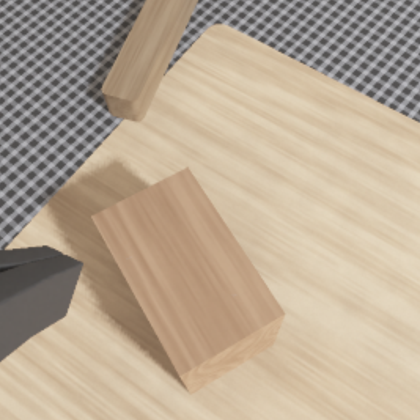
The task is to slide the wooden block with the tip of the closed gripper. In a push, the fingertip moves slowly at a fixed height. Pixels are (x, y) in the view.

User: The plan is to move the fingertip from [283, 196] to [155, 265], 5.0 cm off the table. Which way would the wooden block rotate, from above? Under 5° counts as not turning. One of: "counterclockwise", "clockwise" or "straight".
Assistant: counterclockwise
